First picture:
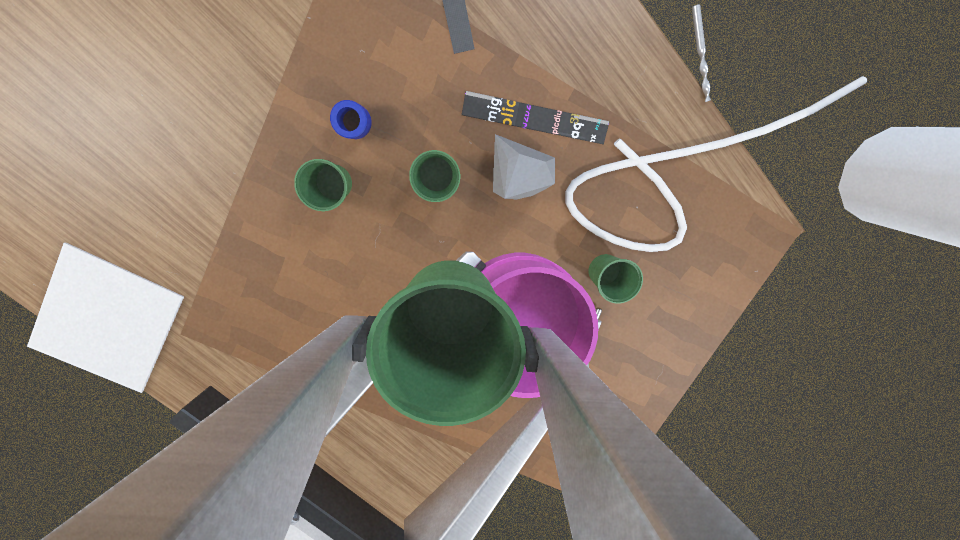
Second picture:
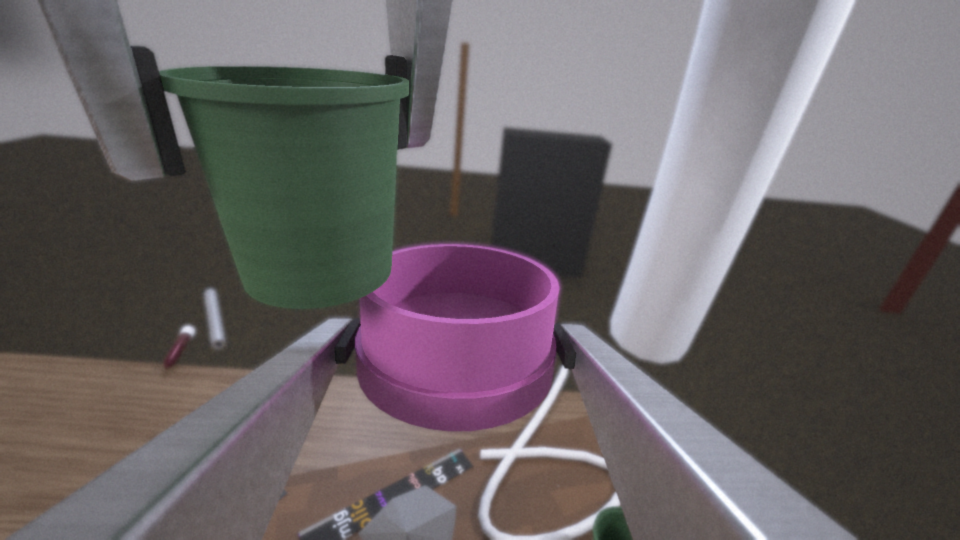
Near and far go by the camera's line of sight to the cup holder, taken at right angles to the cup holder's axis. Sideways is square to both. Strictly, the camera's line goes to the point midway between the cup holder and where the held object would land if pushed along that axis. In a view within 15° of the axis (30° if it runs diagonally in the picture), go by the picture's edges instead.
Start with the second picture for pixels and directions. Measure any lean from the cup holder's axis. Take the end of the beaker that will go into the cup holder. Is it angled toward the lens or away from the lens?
Away from the lens
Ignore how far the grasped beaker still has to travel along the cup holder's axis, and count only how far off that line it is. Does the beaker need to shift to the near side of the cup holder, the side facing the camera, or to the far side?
far
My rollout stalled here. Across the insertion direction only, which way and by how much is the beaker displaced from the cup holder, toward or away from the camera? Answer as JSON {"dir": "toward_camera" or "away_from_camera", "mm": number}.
{"dir": "toward_camera", "mm": 6}
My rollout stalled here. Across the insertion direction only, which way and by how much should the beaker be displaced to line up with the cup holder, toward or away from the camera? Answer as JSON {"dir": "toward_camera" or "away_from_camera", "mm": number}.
{"dir": "away_from_camera", "mm": 6}
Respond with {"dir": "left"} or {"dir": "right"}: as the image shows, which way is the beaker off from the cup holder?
{"dir": "left"}
